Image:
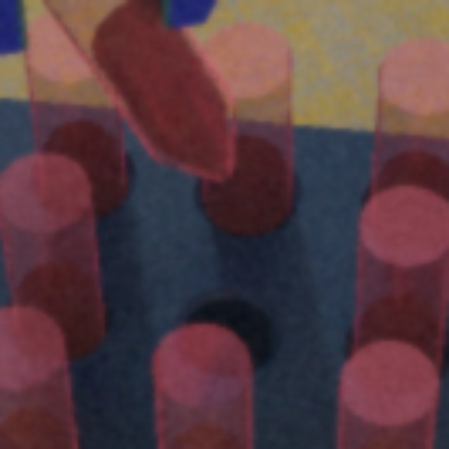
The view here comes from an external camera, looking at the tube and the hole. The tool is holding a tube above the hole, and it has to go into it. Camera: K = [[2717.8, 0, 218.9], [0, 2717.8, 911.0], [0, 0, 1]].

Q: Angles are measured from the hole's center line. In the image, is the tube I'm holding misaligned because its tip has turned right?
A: Yes
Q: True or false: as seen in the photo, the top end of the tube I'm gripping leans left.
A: True
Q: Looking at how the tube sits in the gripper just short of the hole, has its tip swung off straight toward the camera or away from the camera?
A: Its tip has swung 2.5° away from the camera.
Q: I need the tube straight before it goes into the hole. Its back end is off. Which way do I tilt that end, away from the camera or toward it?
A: Away from the camera.
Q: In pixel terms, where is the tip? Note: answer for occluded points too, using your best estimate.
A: [222, 170]
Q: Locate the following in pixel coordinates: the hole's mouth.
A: [227, 333]
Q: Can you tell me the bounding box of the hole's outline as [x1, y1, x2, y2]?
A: [181, 293, 274, 373]
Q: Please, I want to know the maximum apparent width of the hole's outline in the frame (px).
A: 94 px
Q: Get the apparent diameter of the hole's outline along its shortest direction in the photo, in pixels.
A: 80 px
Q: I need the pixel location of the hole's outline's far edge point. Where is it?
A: [226, 293]
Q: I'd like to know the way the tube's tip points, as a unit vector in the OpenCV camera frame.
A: [0.36, 0.30, 0.88]
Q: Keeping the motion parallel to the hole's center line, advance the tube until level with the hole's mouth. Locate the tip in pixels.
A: [226, 329]
